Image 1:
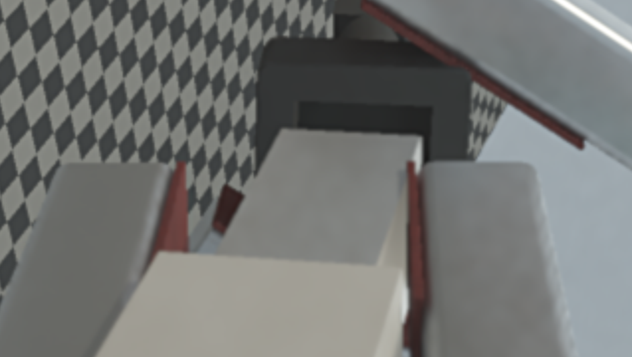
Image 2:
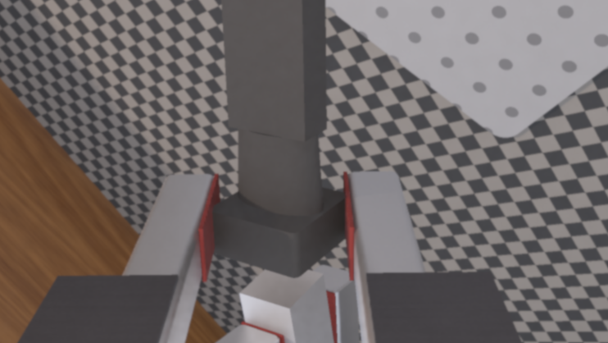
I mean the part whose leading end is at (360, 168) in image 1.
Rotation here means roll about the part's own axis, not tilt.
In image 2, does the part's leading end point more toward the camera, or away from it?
away
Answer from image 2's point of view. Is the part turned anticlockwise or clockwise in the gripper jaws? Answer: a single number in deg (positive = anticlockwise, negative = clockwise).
-31
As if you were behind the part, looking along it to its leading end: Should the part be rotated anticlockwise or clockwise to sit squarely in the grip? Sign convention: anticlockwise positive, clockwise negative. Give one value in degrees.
31
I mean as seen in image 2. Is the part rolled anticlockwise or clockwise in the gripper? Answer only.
clockwise
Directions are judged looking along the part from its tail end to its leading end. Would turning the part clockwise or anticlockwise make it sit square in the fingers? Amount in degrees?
31° anticlockwise
